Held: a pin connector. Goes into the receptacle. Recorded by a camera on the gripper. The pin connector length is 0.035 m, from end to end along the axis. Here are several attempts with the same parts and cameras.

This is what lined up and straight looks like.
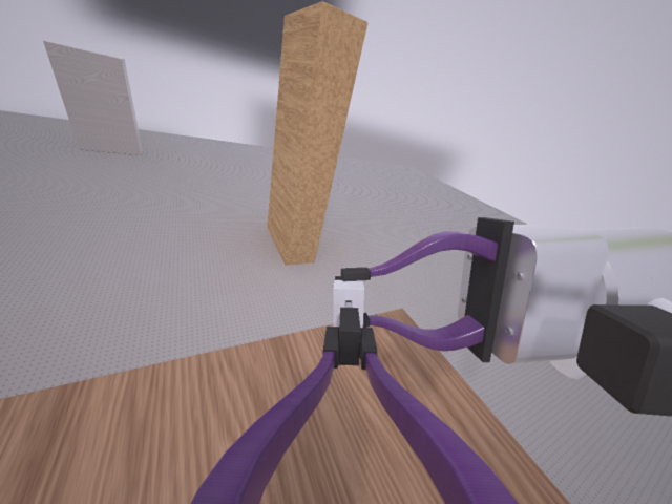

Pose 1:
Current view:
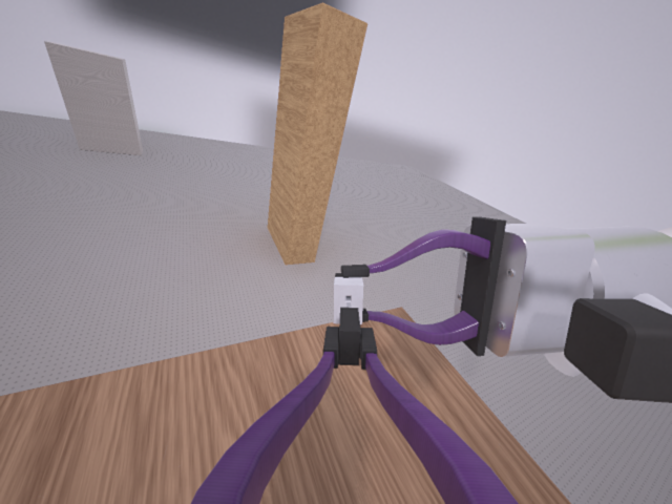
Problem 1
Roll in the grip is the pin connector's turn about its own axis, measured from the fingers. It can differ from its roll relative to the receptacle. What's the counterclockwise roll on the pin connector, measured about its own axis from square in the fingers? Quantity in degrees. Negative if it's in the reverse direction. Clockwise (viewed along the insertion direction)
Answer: 0
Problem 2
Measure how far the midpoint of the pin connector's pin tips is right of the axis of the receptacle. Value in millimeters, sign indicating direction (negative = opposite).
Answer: 0.0
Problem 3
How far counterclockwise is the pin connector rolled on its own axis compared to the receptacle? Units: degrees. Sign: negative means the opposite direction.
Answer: 0
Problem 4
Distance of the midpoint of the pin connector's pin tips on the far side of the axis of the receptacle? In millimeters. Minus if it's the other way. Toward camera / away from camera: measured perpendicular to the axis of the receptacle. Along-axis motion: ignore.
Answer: 0.0
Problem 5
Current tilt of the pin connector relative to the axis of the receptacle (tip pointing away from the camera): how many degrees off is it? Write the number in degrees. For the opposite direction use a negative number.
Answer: 0
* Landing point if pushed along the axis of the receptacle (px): (348, 304)

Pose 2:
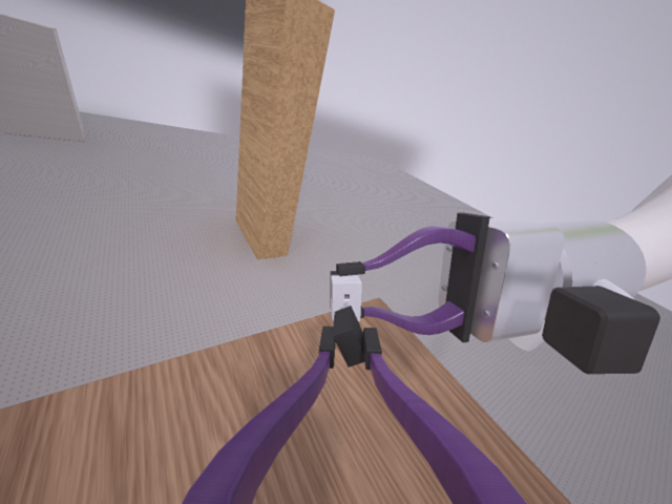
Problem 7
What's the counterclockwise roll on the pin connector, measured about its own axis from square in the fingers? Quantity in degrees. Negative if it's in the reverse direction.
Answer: 24
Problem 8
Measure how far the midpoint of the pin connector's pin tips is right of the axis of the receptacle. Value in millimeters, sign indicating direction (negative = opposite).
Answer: -0.1
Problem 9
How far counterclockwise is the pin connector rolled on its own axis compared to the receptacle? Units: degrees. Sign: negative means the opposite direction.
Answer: 24
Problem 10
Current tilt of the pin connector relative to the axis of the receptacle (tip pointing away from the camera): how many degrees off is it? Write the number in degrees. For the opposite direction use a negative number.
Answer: 4
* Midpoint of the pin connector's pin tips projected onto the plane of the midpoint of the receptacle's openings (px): (346, 303)

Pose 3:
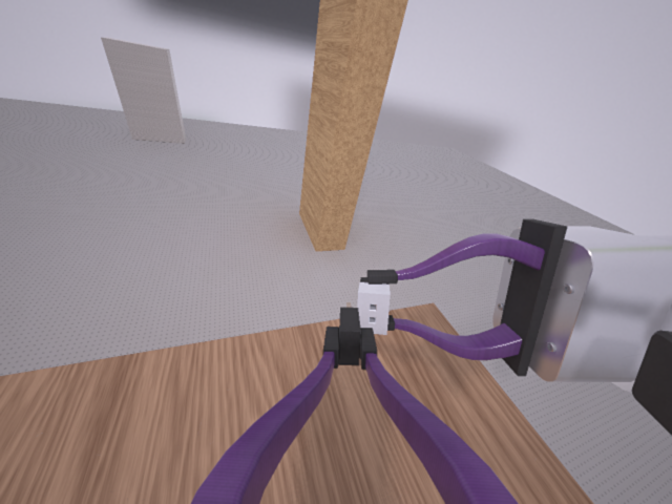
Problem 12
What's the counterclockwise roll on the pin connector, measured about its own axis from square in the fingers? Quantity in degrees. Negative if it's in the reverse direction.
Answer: 0
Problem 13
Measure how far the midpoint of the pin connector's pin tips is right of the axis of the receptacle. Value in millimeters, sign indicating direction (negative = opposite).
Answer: -13.4
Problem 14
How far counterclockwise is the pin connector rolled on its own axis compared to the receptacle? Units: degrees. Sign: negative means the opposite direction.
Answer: 0
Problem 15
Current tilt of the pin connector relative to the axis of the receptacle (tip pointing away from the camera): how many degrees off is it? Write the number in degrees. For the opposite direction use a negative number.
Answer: 4
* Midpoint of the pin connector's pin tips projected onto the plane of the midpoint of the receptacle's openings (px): (348, 310)

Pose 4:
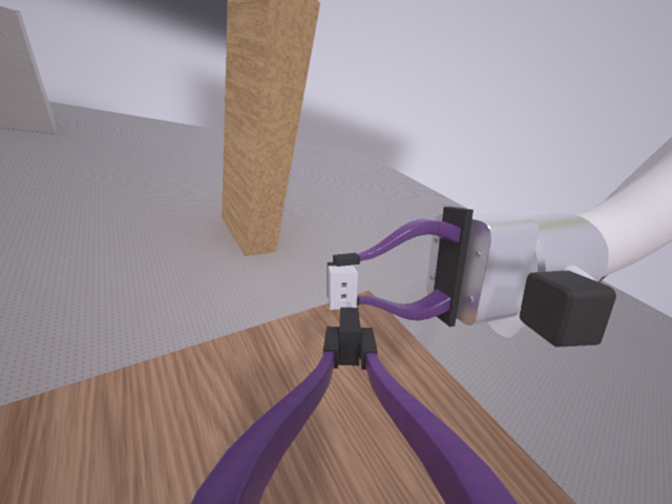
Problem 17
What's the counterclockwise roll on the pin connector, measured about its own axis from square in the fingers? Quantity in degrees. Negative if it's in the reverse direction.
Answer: 0
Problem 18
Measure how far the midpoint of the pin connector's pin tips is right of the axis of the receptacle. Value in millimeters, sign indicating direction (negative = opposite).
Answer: -1.6
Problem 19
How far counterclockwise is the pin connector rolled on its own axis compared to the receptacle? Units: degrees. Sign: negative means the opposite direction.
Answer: 0
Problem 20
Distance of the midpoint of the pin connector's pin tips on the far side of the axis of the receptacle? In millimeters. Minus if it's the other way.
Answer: 1.8
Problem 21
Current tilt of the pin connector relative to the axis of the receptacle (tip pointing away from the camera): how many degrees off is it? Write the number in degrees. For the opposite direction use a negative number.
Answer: 6
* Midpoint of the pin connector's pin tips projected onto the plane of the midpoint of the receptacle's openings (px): (342, 294)

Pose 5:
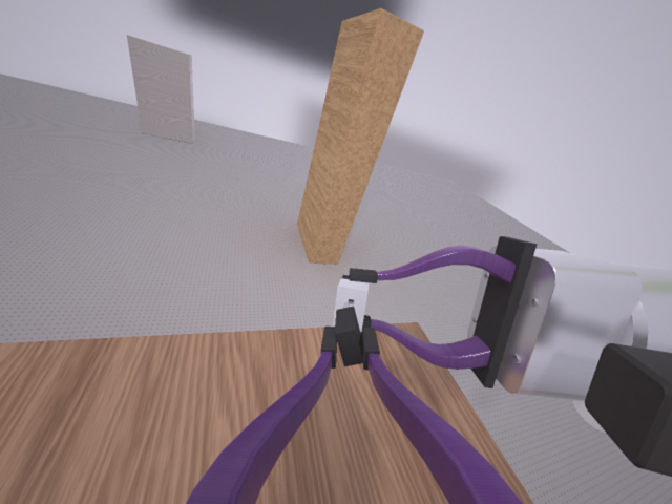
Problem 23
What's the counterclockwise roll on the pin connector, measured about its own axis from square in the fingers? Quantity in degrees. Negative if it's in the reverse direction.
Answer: 15
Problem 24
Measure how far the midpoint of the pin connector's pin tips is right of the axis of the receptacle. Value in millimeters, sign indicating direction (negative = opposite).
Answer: -0.3
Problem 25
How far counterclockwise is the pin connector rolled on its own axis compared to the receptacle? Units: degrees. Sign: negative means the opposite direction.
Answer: 21
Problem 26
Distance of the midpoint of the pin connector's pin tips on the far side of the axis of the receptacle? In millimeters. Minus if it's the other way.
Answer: -0.1
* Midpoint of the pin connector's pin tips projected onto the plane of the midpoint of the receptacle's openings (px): (349, 308)

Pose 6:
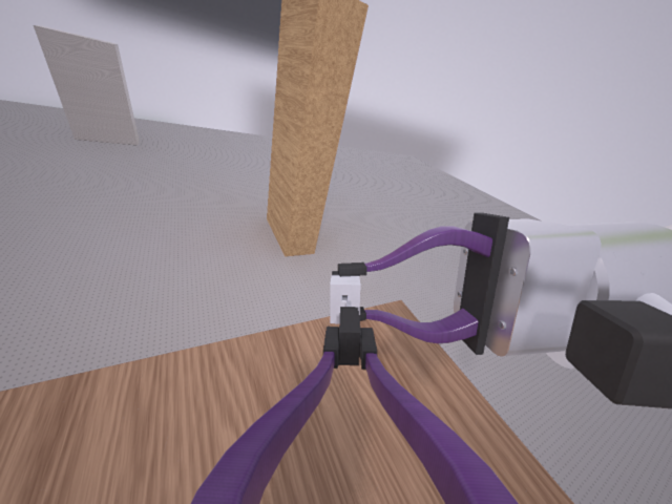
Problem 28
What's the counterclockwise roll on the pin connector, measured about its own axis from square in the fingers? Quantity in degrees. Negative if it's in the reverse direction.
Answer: 0
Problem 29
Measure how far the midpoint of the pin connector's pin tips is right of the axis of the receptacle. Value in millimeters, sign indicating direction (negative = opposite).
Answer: 2.0
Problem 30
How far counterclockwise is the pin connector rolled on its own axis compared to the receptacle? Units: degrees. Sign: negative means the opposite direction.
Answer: 0
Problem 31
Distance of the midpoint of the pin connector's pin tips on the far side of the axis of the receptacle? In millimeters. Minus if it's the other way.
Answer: 0.5
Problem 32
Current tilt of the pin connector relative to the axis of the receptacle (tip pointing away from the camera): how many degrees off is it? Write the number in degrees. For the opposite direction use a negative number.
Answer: 0
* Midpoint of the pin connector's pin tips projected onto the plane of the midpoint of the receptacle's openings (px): (348, 305)

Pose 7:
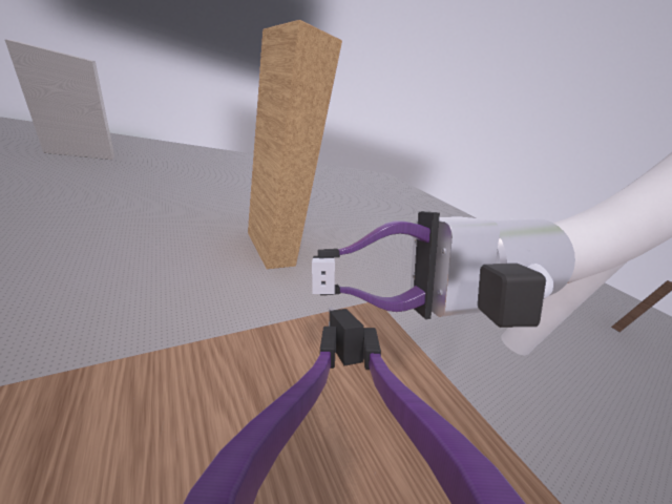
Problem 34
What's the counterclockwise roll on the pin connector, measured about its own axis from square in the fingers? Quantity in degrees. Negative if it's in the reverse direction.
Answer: 1
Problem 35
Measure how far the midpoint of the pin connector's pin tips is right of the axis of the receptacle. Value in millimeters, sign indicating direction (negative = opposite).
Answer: 4.2
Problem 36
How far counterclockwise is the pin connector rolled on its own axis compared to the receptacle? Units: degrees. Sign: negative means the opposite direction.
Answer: 0
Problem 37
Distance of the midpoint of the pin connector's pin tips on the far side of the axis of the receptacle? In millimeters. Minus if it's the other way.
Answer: 4.9
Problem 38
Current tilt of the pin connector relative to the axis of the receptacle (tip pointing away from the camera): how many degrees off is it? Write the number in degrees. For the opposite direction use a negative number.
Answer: 5
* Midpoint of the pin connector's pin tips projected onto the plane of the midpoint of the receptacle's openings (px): (329, 284)
